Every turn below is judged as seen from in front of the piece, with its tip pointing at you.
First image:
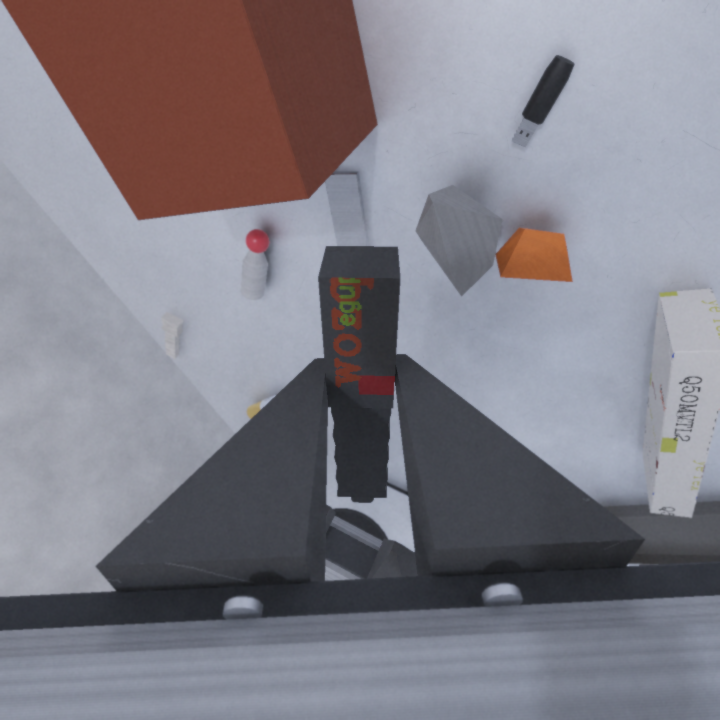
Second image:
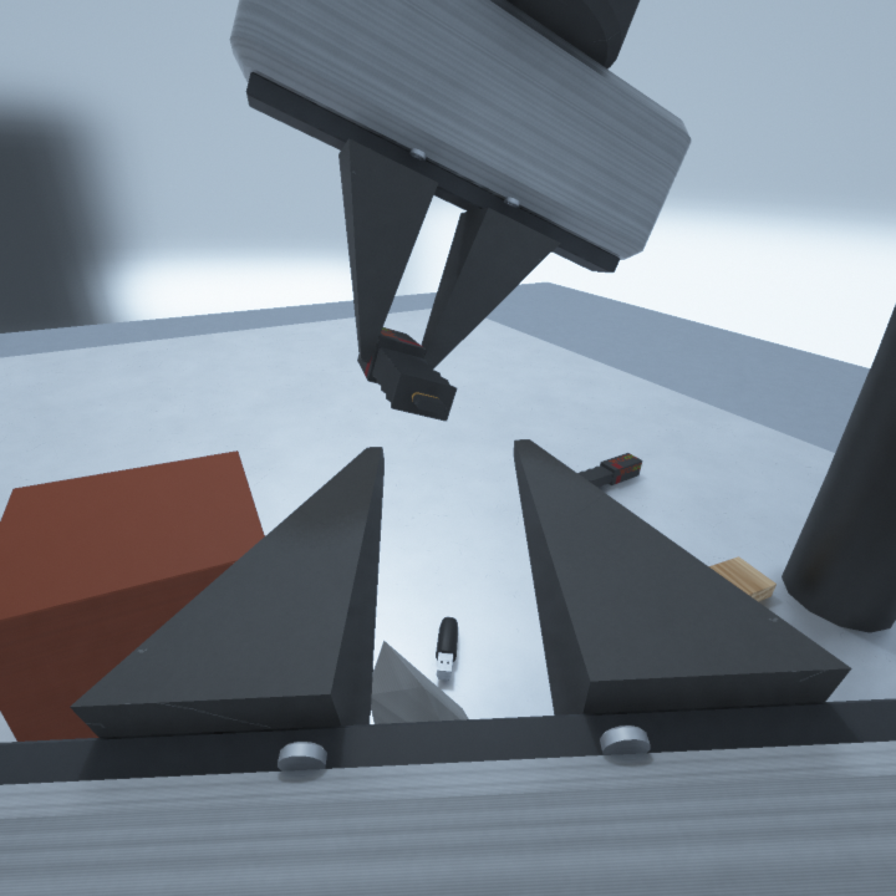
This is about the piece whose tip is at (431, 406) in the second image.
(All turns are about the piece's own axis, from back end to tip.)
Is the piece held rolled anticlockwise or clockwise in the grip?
Anticlockwise
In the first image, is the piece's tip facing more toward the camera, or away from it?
Away
